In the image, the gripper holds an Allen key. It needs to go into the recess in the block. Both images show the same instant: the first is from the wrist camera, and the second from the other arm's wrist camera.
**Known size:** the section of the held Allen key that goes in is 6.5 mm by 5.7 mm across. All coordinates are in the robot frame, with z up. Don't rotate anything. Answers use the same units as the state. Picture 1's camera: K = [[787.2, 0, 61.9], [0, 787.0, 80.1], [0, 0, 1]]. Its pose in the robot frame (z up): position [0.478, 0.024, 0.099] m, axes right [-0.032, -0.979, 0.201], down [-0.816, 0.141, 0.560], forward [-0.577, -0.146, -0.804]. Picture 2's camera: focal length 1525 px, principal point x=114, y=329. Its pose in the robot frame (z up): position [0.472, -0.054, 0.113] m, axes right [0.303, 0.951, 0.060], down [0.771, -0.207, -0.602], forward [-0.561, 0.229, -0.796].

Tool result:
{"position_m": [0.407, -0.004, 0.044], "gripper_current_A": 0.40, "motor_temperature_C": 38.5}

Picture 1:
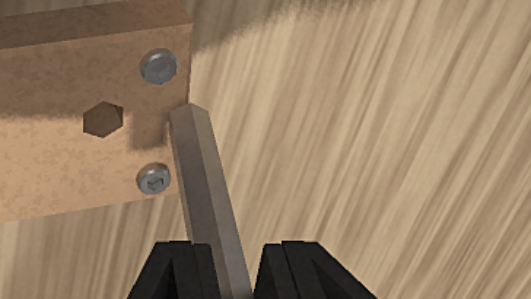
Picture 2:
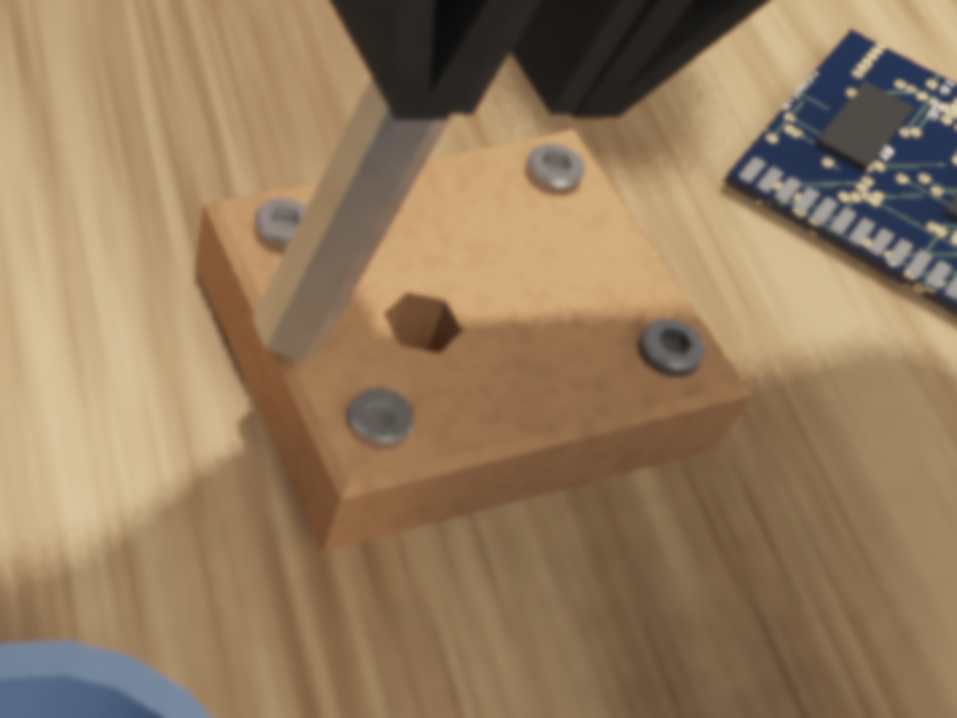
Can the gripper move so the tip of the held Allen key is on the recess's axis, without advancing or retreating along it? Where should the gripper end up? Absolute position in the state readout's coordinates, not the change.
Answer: [0.408, 0.009, 0.044]
